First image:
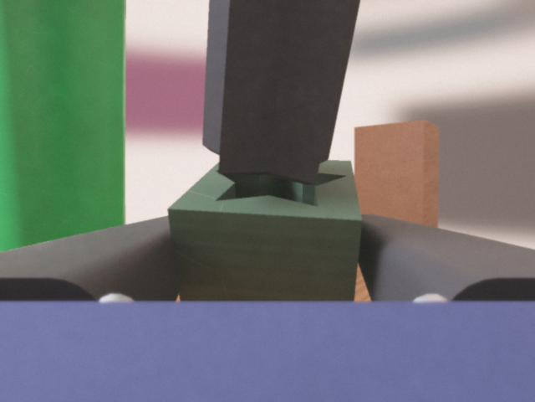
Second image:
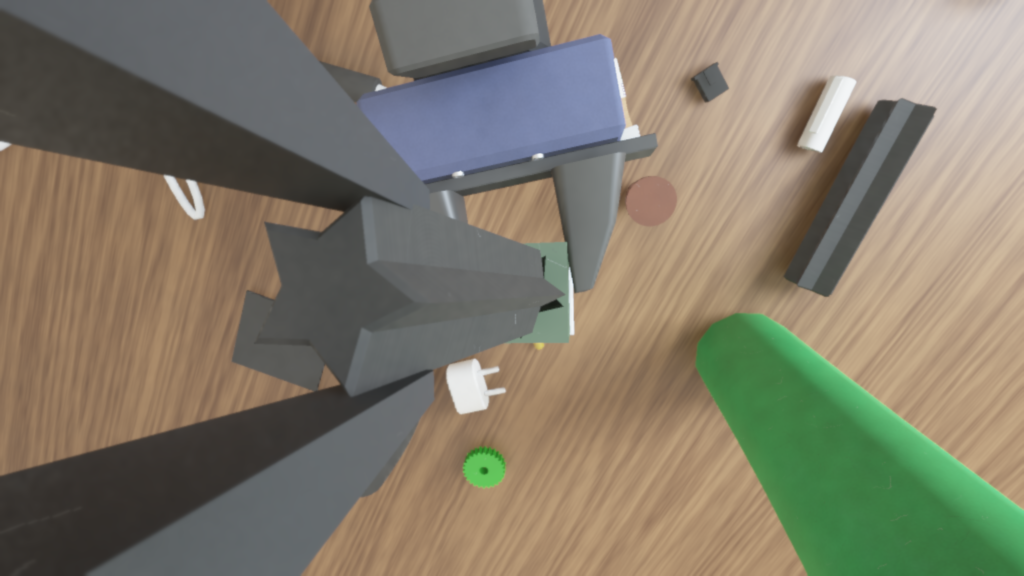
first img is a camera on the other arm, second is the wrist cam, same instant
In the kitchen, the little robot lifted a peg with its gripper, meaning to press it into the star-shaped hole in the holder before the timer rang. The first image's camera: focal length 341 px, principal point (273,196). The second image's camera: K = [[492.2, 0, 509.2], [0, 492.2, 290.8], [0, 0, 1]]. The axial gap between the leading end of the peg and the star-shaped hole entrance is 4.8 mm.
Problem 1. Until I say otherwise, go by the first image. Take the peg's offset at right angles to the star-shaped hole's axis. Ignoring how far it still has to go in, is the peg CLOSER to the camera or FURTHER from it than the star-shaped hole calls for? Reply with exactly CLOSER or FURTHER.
CLOSER
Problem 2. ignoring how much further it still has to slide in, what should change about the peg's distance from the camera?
make it farther
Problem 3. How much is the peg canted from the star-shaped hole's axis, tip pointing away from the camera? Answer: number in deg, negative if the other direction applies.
2
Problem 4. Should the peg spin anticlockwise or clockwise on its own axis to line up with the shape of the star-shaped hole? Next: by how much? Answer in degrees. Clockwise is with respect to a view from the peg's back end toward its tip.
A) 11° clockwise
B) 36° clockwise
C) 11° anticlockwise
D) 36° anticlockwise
A
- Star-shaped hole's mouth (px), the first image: (276,180)
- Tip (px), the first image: (266,163)
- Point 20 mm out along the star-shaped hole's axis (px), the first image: (275,99)
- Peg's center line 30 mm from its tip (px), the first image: (282,30)
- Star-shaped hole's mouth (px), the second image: (519,293)
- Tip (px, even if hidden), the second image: (524,290)
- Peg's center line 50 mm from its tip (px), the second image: (484,290)
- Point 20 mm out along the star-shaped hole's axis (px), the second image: (513,293)
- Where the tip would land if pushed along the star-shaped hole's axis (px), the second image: (525,290)
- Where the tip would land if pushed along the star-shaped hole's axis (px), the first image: (266,181)
